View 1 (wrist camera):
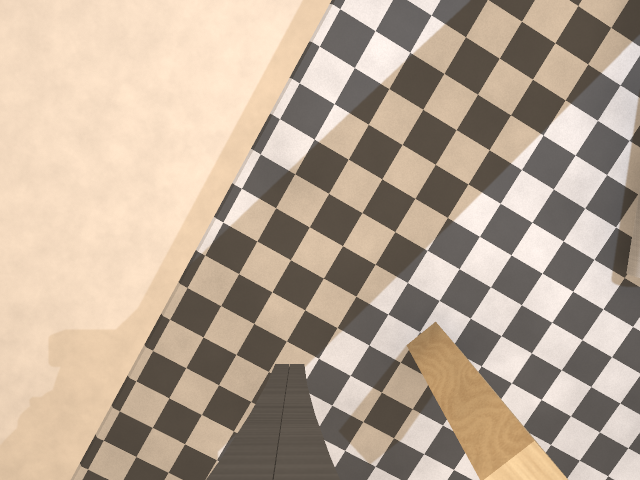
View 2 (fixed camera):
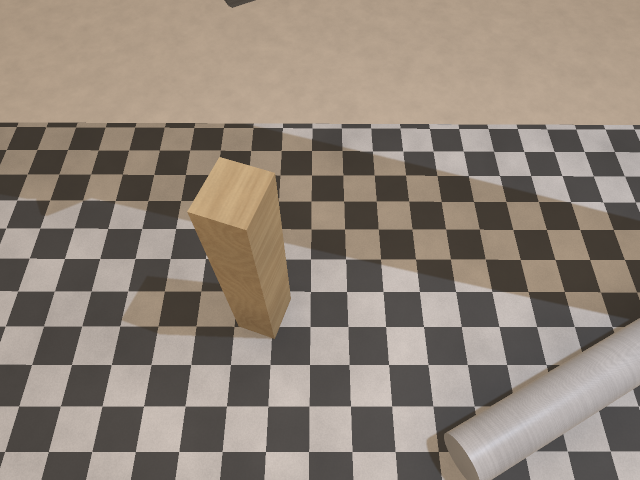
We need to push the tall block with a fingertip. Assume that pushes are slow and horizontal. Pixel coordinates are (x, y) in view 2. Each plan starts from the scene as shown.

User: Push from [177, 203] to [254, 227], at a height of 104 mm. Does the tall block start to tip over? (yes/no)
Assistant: yes

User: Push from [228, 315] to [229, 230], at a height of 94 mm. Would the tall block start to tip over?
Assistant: Yes
